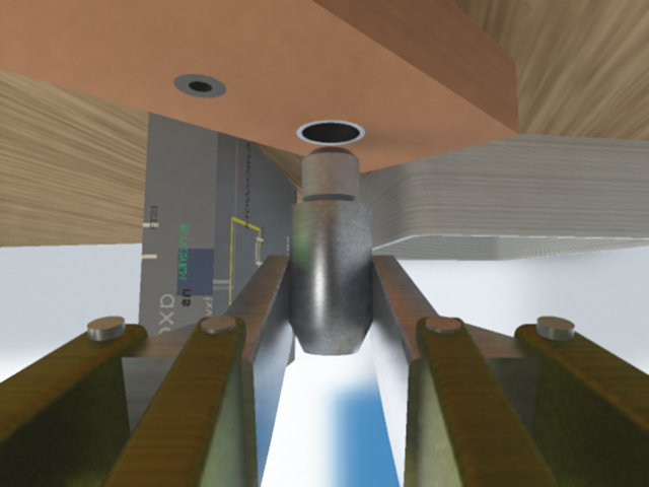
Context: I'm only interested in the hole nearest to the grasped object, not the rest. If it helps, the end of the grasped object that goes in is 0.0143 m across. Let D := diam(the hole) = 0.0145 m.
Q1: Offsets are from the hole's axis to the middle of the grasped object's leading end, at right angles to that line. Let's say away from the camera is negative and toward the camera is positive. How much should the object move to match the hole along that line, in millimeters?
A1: +1.8 mm
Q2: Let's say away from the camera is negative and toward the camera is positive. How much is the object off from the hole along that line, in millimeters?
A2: -1.8 mm
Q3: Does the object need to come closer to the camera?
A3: Yes.
